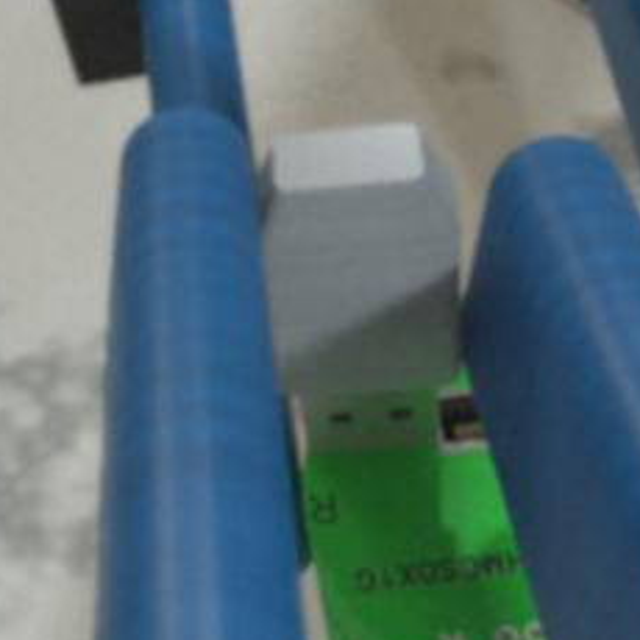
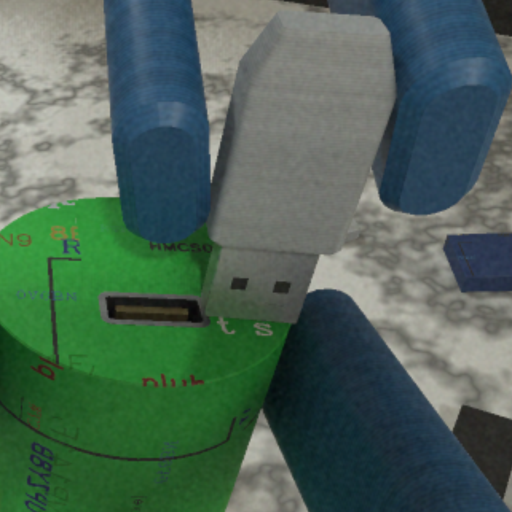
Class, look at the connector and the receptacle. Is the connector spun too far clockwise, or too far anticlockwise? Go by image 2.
clockwise
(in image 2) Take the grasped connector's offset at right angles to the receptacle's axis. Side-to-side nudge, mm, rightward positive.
-11.7 mm
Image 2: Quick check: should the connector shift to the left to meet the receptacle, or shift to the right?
It should shift to the left.
